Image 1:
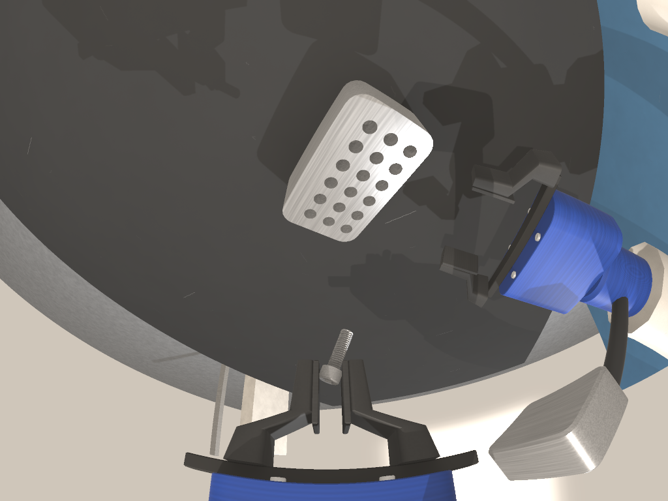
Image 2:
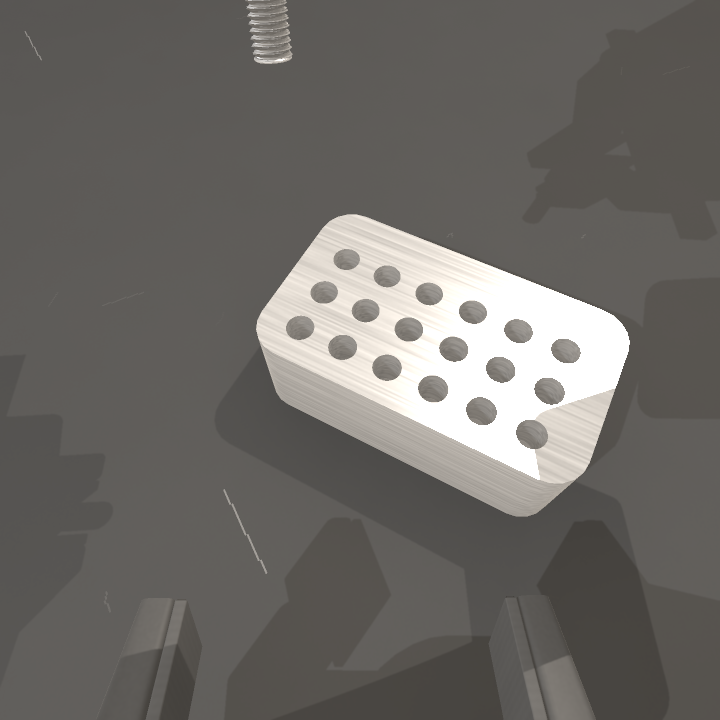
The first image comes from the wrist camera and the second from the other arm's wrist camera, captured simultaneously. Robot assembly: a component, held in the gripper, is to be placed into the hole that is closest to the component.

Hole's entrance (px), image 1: (346, 228)
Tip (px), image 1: (347, 332)
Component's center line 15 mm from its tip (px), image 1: (336, 360)
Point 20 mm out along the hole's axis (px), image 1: (347, 252)
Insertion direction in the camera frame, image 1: [-0.02, -0.74, 0.68]
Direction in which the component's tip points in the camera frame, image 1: [0.34, -0.70, 0.62]
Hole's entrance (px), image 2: (300, 327)
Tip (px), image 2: (273, 59)
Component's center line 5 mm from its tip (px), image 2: (268, 21)
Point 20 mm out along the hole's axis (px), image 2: (291, 282)
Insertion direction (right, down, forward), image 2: [0.01, 0.48, 0.88]
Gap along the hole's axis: 72.5 mm
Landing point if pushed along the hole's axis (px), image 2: (313, 318)
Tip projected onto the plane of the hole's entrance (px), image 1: (342, 224)
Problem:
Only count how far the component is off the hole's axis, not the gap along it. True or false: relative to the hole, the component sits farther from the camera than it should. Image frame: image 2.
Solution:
True
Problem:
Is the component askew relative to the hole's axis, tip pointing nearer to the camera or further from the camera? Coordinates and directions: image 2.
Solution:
Nearer
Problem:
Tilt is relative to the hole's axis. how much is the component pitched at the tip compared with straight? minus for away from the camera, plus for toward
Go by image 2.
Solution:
+21°
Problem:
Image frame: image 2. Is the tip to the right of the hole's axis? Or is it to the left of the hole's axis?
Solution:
Right
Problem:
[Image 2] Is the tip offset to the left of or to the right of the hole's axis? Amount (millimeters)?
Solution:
Right, 3.8 mm
